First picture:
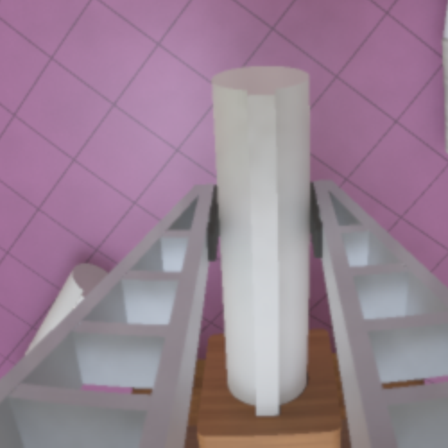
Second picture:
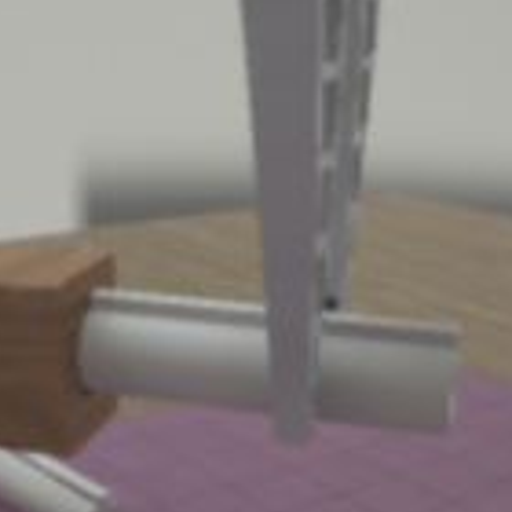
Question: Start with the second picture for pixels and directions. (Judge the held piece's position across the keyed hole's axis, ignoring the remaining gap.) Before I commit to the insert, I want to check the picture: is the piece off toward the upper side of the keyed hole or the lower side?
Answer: It's off toward the upper side in the picture.

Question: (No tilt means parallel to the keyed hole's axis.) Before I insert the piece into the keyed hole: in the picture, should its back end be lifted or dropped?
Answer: Lifted

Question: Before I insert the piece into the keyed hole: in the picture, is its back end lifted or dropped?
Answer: Dropped
